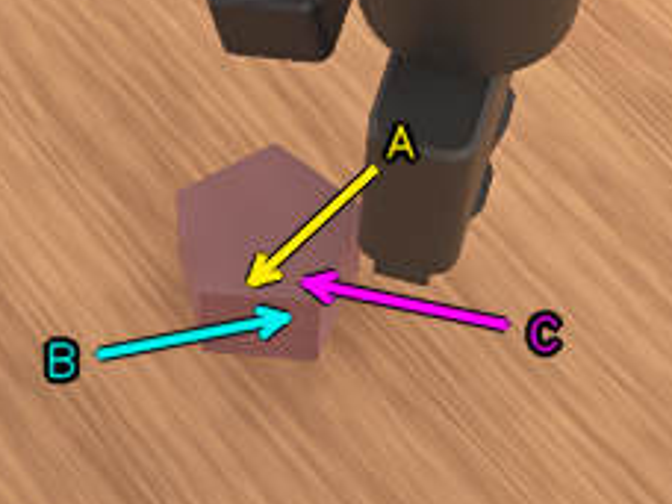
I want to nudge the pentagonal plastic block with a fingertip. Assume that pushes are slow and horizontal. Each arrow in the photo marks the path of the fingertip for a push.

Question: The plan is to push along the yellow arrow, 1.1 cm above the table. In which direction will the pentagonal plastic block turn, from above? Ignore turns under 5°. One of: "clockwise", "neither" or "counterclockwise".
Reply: neither
